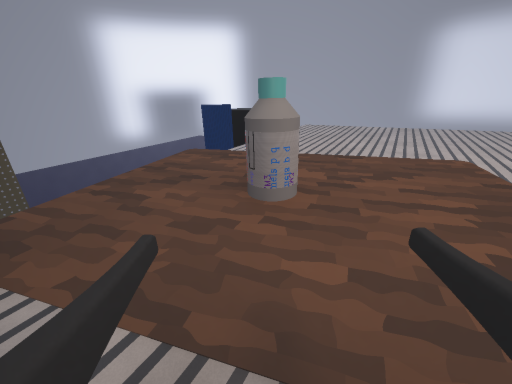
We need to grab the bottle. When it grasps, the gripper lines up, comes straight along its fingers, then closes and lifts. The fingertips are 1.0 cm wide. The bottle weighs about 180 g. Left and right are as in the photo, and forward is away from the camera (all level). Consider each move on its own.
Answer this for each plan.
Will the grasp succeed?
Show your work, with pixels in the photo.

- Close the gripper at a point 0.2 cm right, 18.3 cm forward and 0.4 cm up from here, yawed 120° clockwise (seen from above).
Open fingertips: [242, 153] and [285, 136]
Their height above the table: 5.5 cm
Way in: clear.
The fingers overlap it by 2.1 cm from their tips.
Width at the pads: 5.4 cm
Once gripped, the pads press on it about 15° from head-on.
Weight: about 180 g
Center of mass: [272, 149]
The pads can hold that.
Answer: Yes.

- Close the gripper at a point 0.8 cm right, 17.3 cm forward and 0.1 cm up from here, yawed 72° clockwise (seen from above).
Open fingertips: [258, 140] and [295, 158]
Their height above the table: 5.2 cm
Way in: clear.
The fingers overlap it by 2.9 cm from their tips.
Width at the pads: 5.6 cm
Once gripped, the pads press on it head-on.
Weight: about 180 g
Center of mass: [272, 149]
The pads can hold that.
Answer: Yes.
